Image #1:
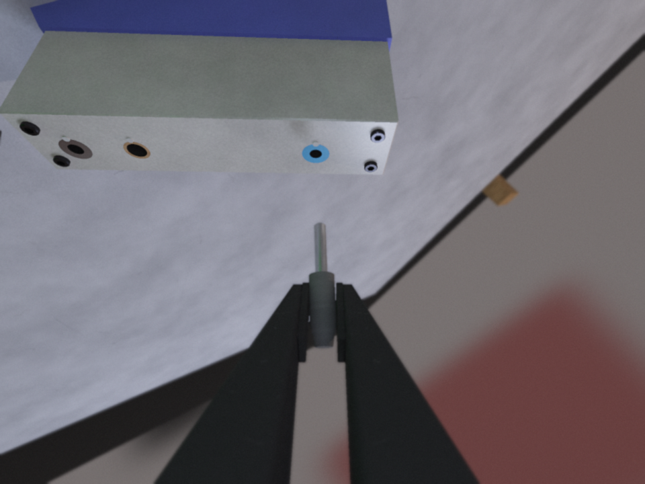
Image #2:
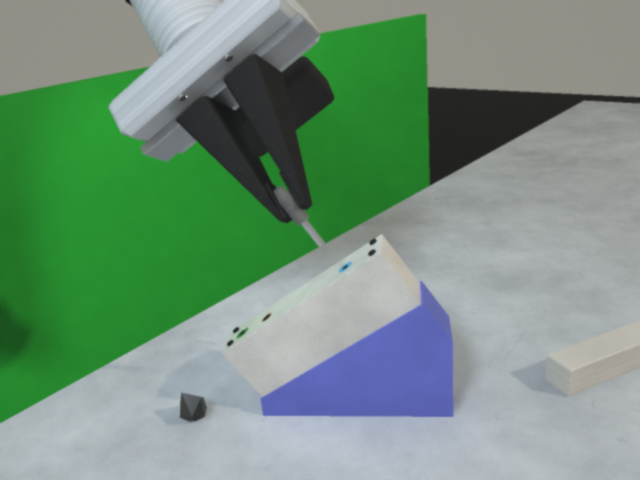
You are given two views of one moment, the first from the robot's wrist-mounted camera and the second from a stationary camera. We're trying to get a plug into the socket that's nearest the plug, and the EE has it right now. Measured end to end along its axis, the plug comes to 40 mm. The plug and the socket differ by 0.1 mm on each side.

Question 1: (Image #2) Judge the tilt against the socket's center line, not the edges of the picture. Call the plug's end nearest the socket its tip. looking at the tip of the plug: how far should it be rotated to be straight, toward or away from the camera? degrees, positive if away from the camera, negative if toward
-3.9°
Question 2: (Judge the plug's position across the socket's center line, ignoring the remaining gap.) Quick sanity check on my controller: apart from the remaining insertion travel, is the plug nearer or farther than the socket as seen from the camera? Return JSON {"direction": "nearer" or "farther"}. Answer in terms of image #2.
{"direction": "nearer"}
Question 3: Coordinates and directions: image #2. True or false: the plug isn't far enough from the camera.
True
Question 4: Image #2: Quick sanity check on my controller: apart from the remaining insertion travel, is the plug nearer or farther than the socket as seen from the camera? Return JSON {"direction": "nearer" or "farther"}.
{"direction": "nearer"}
